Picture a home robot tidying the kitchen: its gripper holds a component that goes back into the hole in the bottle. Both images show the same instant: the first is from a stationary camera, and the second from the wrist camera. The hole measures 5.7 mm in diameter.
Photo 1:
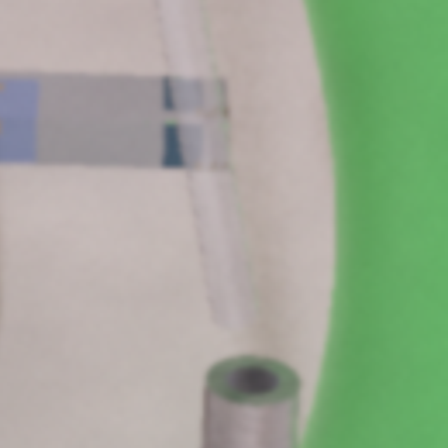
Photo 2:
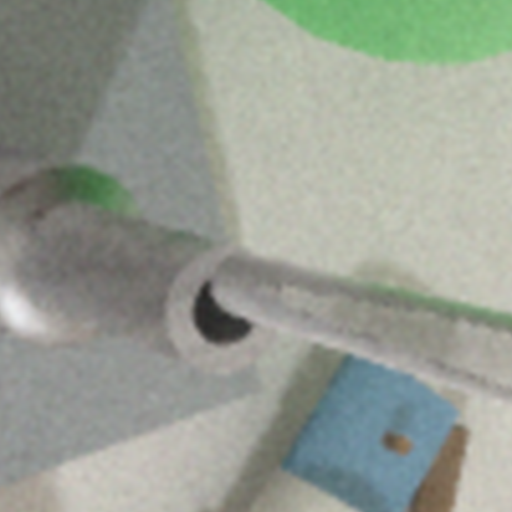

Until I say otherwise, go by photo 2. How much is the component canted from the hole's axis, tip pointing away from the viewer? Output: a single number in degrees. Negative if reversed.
12
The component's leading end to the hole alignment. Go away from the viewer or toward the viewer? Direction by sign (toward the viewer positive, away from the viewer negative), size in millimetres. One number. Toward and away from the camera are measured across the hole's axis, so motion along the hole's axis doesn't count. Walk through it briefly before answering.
Photo 2: tip at (243, 283), hole at (225, 309)
Photo 1: tip at (236, 317), hole at (252, 380)
Let g be the gap along the axis, d the offset away from photo 2's camera, and s the offset downward in photo 2
s ≈ -2.3 mm
In photo 2 it looks 0.6 mm out along the axis: 0.44 g + 0.9 d + 0.01 s = 0.6
In photo 1 it looks 6.3 mm out along the axis: 0.86 g - 0.01 d - 0.51 s = 6.3
Solving: g = 5.9 mm, d = -2.2 mm
So: -2.2
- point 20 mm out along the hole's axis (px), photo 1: (263, 208)
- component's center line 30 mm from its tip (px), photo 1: (189, 55)
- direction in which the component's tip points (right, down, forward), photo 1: [0.16, 0.94, 0.30]
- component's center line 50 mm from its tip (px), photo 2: (445, 340)
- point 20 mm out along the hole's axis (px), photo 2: (342, 348)
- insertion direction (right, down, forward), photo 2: [-0.50, -0.07, 0.86]
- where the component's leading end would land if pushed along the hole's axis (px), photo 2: (210, 273)
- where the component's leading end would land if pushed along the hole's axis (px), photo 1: (233, 367)
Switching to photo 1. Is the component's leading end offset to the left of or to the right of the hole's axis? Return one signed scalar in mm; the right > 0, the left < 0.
-2.1
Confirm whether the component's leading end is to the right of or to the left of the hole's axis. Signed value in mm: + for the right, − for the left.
-2.1
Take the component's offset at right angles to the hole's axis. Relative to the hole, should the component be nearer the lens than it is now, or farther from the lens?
Nearer
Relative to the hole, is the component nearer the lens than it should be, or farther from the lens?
Farther
